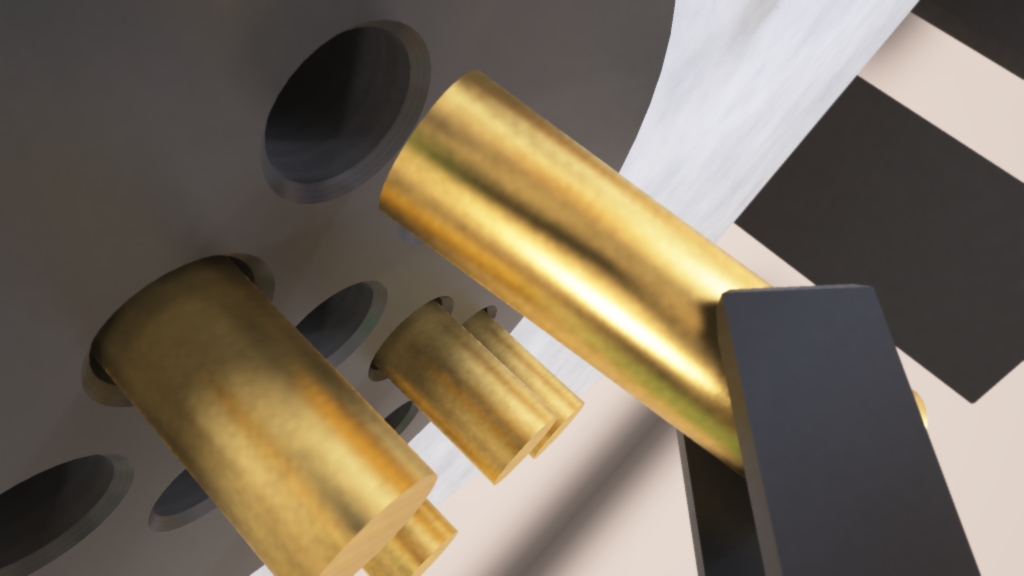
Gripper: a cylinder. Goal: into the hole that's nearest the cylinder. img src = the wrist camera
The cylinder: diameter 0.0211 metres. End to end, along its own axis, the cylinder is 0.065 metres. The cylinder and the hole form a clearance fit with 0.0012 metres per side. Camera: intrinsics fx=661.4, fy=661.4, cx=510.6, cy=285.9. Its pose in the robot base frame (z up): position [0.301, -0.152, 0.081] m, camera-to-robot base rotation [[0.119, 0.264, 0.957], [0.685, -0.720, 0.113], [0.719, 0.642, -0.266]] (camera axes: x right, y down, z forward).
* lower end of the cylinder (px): x=431, y=143
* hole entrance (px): x=352, y=119
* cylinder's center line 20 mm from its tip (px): x=561, y=238
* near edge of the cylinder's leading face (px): x=418, y=125
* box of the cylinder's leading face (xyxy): [378, 70, 481, 211]
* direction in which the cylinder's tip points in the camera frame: [-0.81, -0.59, 0.00]
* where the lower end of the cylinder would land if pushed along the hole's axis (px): x=372, y=93
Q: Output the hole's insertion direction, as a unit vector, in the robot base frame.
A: [0.00, 0.00, -1.00]
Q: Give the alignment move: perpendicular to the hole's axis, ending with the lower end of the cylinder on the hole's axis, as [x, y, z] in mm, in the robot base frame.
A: [1.0, -4.1, 0.0]
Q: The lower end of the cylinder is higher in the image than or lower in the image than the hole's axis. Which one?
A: higher
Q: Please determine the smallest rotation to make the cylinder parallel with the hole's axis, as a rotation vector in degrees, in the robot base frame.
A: [7, -15, 0]
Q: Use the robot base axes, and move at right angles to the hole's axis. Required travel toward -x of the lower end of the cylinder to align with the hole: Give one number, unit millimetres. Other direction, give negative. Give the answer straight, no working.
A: -1
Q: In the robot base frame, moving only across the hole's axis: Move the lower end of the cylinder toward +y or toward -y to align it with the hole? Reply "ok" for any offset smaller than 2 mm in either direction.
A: -y
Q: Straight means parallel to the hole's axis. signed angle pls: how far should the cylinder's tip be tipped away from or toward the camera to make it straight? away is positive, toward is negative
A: +16°
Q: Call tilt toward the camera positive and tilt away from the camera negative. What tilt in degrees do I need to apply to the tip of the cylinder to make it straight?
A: -16°
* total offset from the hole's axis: 4 mm
